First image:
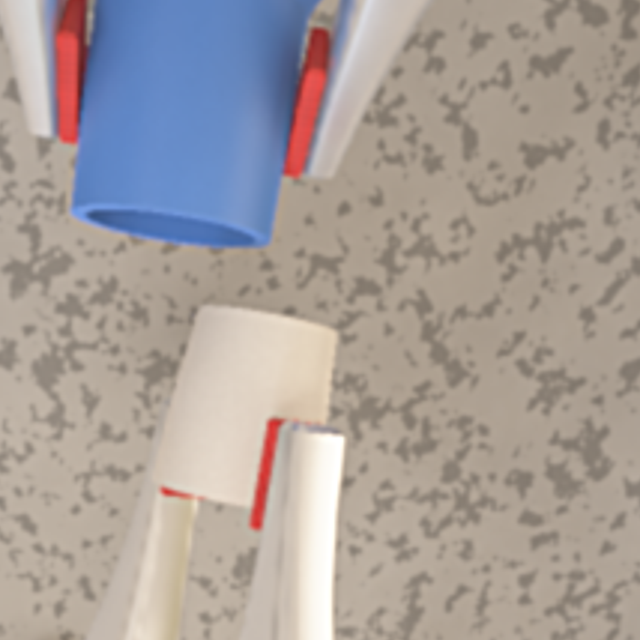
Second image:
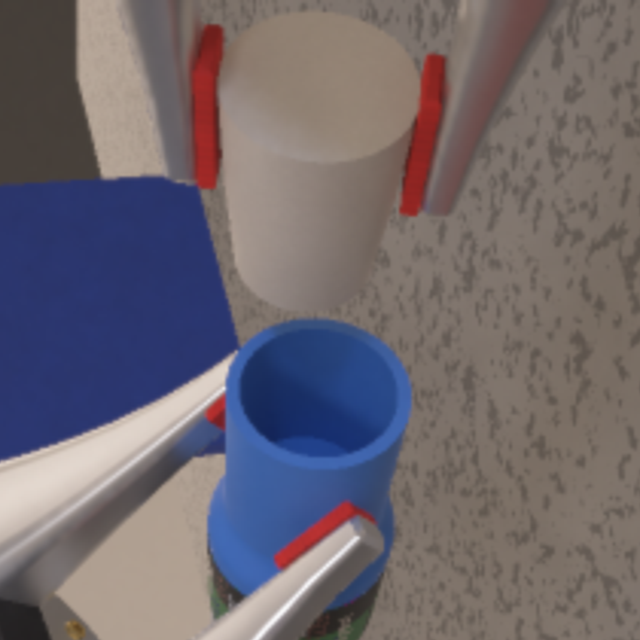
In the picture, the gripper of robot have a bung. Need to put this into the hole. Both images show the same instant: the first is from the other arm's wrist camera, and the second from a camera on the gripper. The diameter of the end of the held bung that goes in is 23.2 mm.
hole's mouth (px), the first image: (170, 228)
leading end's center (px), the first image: (267, 320)
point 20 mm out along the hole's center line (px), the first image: (150, 376)
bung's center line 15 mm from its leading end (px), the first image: (245, 424)
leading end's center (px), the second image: (303, 255)
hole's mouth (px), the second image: (318, 391)
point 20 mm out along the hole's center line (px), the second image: (333, 284)
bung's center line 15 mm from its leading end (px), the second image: (312, 164)
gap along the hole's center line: 9.9 mm
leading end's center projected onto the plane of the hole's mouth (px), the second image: (299, 308)
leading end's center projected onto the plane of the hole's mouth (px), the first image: (280, 248)
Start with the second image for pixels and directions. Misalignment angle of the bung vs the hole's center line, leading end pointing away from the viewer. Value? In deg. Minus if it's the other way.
3
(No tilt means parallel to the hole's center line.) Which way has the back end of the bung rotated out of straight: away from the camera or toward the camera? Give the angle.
Toward the camera, 3°
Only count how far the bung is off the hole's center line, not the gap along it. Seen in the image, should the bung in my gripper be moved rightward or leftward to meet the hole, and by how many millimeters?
Rightward, 4.4 mm
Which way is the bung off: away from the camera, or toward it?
away
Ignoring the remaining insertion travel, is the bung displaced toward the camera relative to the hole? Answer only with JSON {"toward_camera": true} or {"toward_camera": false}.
{"toward_camera": false}
